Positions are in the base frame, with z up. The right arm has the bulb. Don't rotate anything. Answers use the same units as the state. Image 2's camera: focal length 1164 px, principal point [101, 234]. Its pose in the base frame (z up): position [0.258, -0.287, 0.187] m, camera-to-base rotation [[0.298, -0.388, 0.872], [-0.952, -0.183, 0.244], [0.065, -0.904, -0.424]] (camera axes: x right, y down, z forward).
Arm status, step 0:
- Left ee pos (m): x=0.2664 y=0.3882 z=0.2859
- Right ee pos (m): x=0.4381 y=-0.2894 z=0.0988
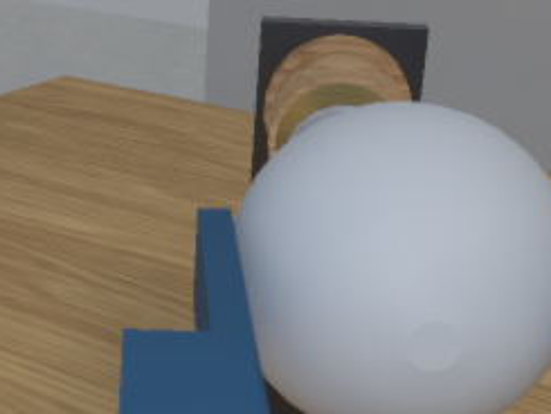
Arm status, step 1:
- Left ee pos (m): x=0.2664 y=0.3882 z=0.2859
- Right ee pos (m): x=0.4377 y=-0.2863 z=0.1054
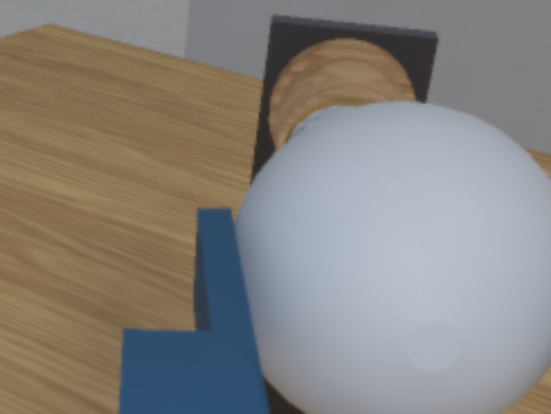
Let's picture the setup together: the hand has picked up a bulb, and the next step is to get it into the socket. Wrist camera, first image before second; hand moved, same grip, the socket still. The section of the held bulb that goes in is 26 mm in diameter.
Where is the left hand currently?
x=0.2664 y=0.3882 z=0.2859
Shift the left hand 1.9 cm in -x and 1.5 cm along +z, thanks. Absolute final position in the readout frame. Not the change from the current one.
x=0.2474 y=0.3882 z=0.3009
